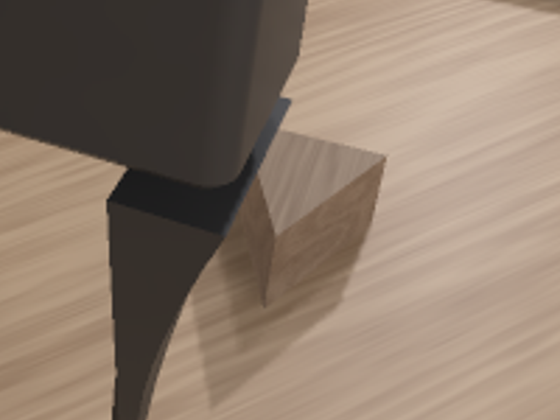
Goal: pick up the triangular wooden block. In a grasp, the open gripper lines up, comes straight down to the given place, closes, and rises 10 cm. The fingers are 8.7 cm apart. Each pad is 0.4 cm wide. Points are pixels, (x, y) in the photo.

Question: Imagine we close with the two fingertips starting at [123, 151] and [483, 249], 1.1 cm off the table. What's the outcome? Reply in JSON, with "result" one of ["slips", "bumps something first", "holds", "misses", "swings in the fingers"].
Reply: {"result": "holds"}
